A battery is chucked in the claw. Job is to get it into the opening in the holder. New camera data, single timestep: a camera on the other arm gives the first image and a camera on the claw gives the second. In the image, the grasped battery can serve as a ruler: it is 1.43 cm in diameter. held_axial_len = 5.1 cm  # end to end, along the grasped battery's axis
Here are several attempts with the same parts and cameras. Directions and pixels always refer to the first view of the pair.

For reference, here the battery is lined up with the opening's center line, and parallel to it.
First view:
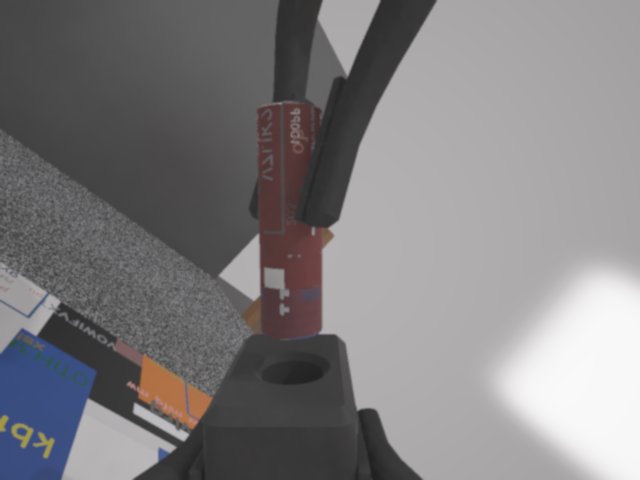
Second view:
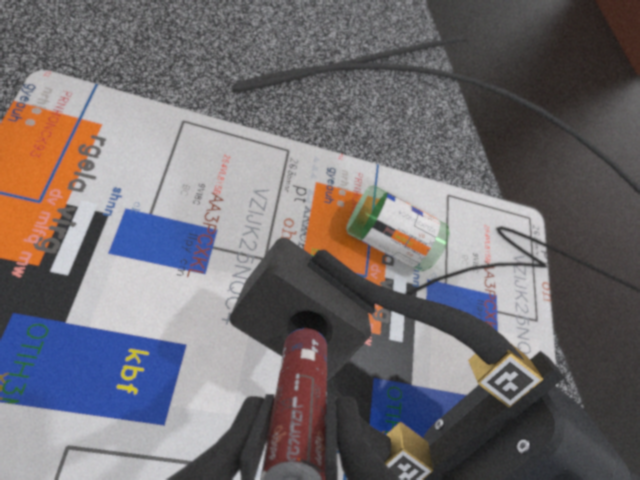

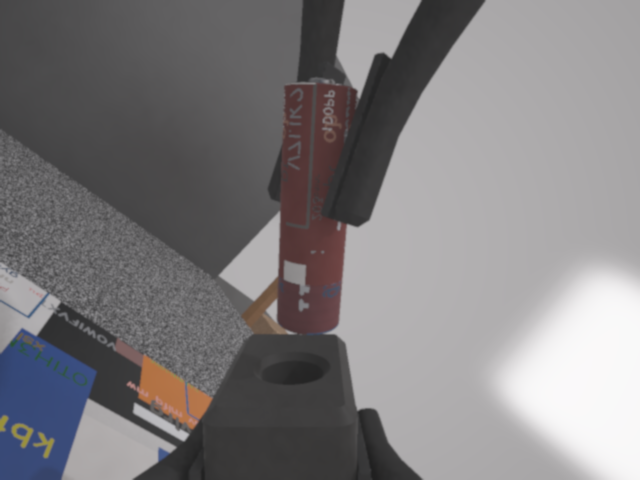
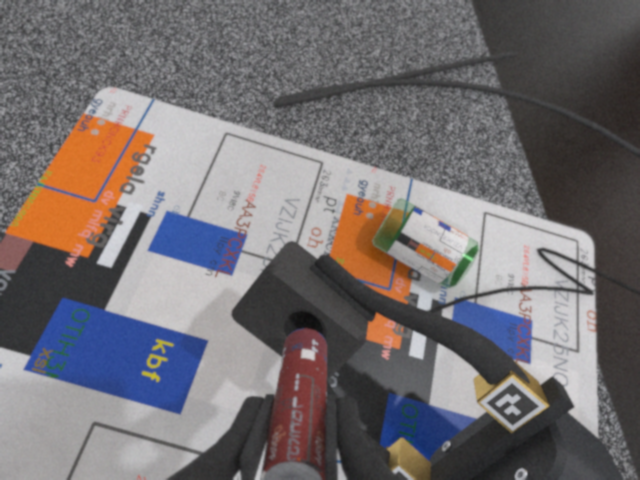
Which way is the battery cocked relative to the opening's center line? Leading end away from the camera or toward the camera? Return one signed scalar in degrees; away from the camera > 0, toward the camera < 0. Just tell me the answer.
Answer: 8.9

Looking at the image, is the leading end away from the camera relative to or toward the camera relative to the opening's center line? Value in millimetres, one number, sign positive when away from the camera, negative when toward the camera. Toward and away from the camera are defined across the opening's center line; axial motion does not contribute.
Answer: -2.3

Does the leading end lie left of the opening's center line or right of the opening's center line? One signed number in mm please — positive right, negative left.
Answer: 3.7
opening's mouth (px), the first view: (292, 366)
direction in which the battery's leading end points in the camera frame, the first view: [-0.06, 0.96, 0.27]

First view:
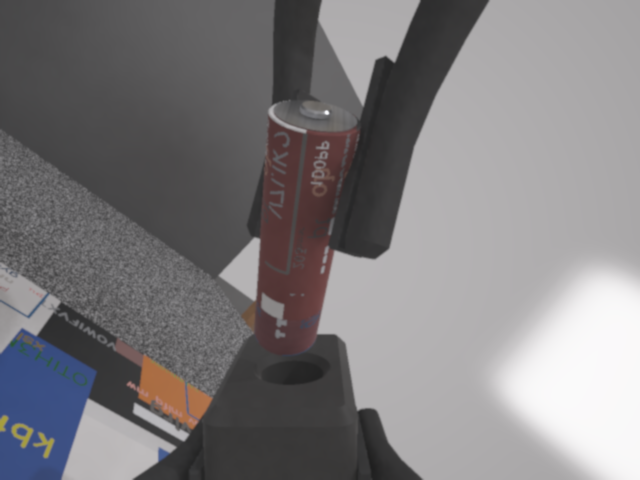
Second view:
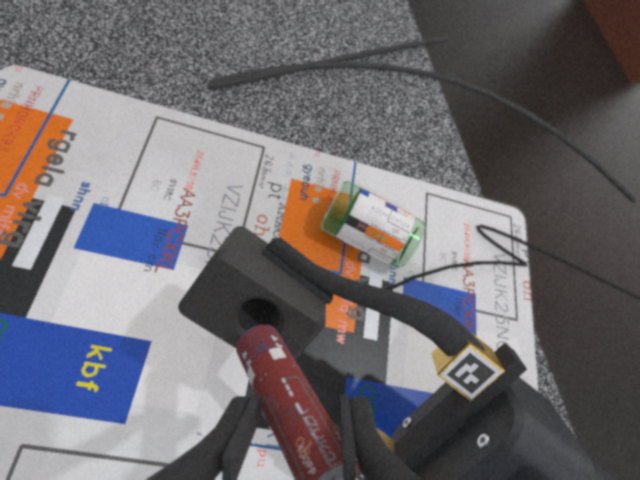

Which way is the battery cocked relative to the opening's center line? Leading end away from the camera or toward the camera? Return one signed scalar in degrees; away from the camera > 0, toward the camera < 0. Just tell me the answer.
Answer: 30.5

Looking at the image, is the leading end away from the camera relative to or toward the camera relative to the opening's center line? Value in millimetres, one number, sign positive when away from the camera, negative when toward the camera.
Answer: -2.3

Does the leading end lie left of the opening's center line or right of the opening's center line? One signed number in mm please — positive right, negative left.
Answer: -1.4
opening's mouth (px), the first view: (292, 366)
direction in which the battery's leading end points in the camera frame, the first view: [-0.15, 0.79, 0.60]
